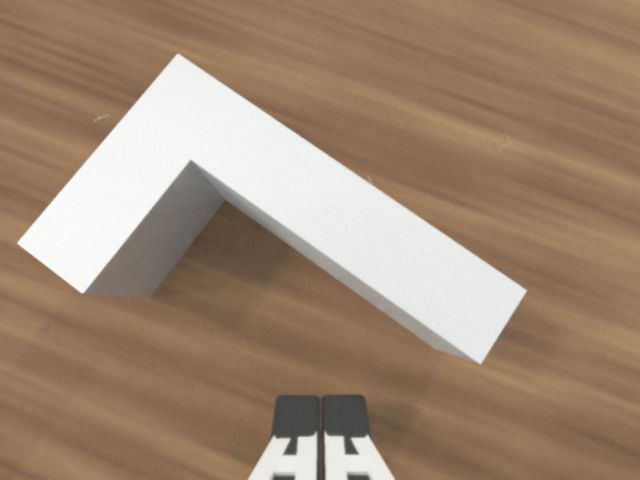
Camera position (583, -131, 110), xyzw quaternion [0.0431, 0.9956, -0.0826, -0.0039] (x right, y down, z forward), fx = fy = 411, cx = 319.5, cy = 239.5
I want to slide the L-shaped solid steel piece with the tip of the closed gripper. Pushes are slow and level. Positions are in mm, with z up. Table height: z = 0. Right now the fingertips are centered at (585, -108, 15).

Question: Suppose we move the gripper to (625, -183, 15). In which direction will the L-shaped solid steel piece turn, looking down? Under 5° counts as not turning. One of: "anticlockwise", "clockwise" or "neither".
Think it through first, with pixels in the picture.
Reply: The push goes from (320, 417) to (133, 111).
In the picture, it goes mostly up.
The center of mass is at (269, 216).
The push's line passes left of the center of mass.
Pushing up, left of the center of mass, turns it clockwise.
Answer: clockwise
